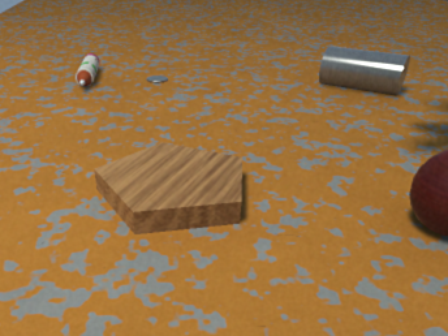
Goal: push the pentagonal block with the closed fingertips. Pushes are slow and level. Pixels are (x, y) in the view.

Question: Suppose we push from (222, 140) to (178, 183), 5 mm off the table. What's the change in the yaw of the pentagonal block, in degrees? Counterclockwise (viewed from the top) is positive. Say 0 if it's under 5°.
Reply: 0
